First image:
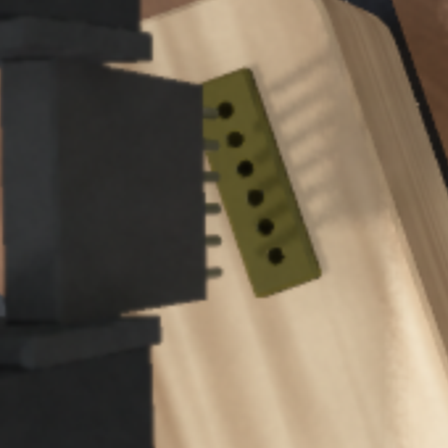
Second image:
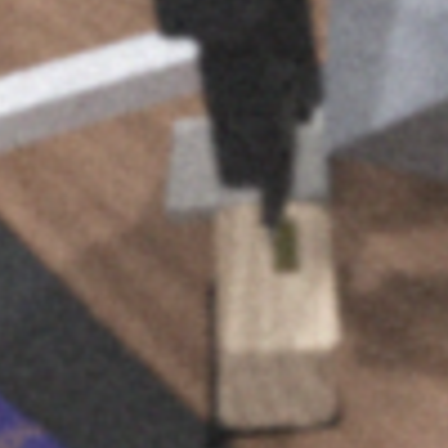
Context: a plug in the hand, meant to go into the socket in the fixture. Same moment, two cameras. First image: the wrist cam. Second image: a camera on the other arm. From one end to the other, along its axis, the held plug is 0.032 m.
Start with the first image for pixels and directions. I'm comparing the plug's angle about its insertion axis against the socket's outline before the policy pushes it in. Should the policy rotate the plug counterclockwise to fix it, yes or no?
Yes.

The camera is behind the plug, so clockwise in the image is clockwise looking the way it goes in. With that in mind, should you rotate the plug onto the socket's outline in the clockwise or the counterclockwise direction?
Rotate it in the counterclockwise direction.

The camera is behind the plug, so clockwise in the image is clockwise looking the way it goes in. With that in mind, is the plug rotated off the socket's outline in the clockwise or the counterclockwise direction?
It's rotated off in the clockwise direction.

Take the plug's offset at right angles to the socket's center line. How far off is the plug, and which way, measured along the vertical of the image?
1 mm toward the bottom

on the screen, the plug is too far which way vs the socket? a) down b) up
a

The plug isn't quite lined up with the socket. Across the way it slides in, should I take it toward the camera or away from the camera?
toward
